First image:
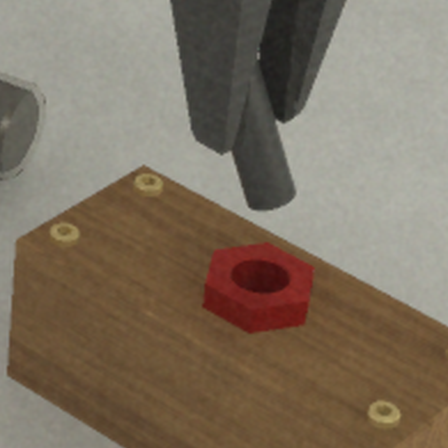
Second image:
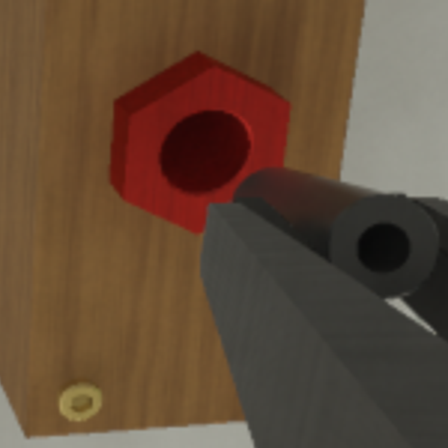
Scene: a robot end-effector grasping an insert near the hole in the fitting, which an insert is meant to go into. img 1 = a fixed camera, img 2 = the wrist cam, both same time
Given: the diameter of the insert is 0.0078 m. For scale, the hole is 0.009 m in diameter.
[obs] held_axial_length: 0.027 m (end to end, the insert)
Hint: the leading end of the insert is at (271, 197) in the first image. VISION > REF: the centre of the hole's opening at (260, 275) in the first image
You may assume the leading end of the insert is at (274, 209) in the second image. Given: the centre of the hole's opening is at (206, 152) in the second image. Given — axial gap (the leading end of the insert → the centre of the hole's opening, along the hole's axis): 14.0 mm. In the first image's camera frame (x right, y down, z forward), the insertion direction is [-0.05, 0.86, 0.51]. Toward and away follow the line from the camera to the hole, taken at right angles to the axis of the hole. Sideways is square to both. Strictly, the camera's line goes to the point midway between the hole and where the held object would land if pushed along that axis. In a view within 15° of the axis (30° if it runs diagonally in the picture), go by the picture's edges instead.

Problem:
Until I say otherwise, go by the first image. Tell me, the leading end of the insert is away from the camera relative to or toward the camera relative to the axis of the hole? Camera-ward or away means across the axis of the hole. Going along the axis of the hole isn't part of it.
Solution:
Away
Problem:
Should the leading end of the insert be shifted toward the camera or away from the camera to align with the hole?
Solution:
Toward
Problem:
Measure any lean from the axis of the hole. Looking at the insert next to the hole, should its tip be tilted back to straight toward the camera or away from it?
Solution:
Its tip should be tilted back away from the camera.
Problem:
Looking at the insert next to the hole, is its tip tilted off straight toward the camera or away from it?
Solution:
Its tip is tilted off toward the camera.
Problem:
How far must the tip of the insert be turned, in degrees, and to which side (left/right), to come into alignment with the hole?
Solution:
20.8 degrees, left
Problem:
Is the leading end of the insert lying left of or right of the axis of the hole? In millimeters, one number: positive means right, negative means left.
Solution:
0.3
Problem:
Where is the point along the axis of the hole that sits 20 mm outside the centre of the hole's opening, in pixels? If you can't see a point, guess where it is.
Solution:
(273, 168)
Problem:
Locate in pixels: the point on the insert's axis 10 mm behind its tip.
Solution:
(254, 141)
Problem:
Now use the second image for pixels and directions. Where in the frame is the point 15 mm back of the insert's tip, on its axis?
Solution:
(330, 229)
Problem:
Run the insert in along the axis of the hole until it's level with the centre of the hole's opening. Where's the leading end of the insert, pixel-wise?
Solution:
(215, 149)
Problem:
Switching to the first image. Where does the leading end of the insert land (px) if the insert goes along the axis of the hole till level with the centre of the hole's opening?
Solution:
(262, 272)
